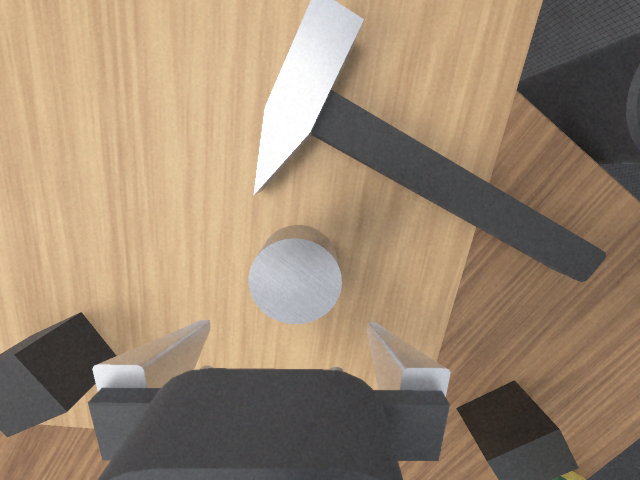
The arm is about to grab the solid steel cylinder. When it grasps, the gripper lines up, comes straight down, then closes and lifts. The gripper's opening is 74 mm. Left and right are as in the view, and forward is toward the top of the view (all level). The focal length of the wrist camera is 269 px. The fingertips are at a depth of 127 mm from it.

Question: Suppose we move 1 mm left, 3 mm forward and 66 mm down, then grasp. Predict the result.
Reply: It's held firmly, and lifts cleanly.

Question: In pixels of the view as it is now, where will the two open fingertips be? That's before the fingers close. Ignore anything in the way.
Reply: [243, 266] and [348, 268]

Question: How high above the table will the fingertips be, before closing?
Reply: 20 mm

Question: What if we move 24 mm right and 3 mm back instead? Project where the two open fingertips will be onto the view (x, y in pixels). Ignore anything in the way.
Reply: [261, 328] and [416, 331]

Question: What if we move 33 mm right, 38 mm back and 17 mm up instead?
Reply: [279, 419] and [442, 420]

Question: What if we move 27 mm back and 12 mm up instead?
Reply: [206, 391] and [369, 393]

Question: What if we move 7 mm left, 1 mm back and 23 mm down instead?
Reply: [213, 301] and [346, 303]

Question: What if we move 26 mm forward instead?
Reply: [203, 272] and [370, 275]

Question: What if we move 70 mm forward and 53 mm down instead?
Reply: [230, 168] and [356, 172]

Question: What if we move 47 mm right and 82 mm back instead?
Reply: [311, 452] and [442, 453]

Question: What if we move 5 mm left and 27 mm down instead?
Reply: [219, 297] and [349, 299]
